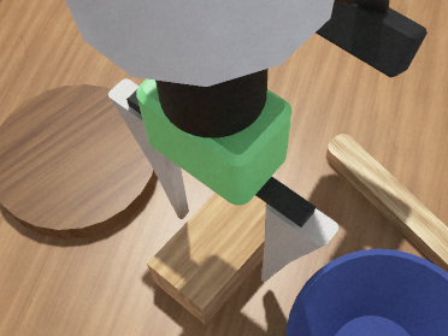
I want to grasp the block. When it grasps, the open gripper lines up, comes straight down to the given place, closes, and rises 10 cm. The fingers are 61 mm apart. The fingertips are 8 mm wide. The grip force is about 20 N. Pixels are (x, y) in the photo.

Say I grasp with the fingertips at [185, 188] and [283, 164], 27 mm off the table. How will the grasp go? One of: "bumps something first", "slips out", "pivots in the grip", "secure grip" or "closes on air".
slips out
